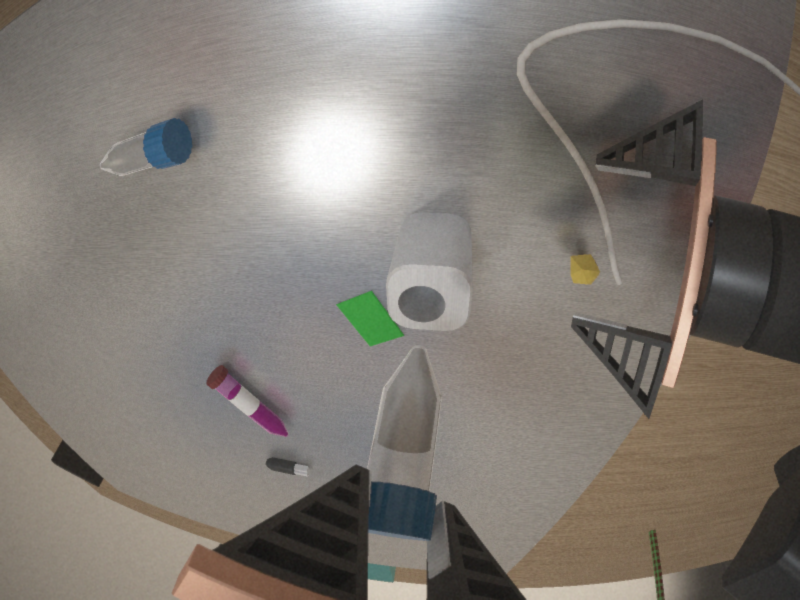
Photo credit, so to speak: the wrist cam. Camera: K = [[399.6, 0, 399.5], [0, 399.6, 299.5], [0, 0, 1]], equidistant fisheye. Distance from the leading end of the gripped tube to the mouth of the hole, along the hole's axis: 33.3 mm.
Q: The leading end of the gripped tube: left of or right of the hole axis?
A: right
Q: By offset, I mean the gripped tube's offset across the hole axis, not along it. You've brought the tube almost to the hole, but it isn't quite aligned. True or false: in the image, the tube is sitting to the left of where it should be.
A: False
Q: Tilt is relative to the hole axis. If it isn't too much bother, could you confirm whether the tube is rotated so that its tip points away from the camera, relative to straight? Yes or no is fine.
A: No
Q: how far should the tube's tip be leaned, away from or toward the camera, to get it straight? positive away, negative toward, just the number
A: +14°
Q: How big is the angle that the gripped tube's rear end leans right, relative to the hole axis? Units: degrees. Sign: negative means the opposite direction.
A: -1
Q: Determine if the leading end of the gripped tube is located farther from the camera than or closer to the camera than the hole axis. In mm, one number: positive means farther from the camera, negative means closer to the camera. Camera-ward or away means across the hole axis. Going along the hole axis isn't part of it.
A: -8
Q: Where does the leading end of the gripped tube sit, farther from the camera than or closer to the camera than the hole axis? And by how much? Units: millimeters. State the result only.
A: closer, 8 mm
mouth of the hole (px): [421, 304]
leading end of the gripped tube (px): [419, 348]
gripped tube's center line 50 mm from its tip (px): [396, 488]
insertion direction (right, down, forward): [0.13, -0.63, 0.76]
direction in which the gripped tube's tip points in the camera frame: [0.16, -0.79, 0.59]
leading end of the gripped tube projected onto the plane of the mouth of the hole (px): [426, 291]
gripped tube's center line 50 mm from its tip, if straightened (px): [400, 477]
